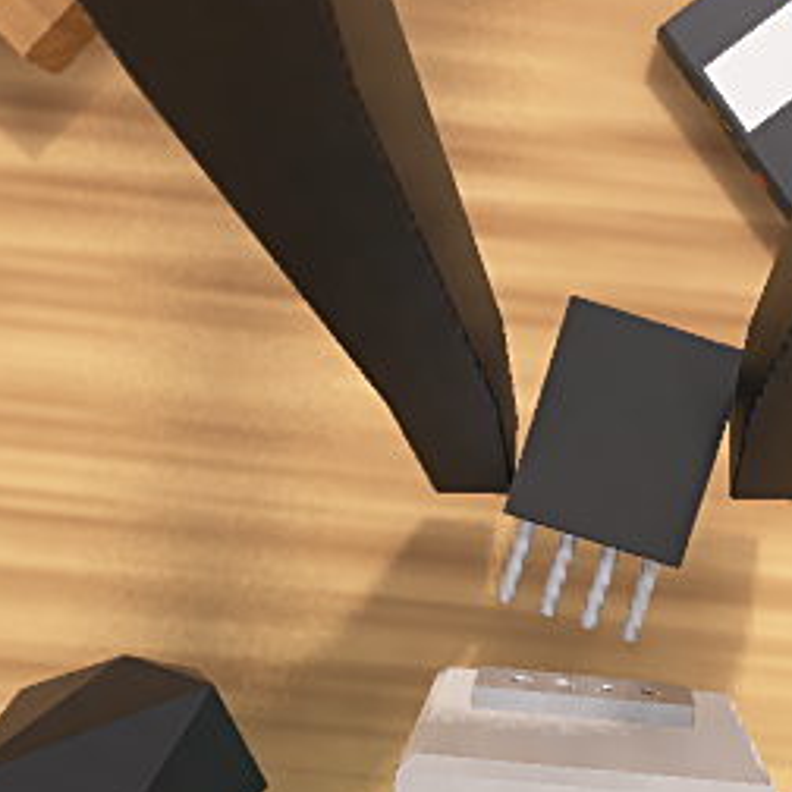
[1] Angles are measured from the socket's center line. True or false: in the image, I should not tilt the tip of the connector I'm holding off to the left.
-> True

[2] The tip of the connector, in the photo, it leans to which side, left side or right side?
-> left

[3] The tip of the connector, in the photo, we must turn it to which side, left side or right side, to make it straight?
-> right

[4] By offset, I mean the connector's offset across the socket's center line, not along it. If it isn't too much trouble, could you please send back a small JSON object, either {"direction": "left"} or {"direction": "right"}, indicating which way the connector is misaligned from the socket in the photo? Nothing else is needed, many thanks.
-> {"direction": "left"}

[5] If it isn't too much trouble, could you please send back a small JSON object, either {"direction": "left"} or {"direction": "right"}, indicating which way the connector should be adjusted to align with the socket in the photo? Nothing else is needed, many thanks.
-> {"direction": "right"}

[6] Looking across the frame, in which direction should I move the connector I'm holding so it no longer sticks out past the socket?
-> To the right.
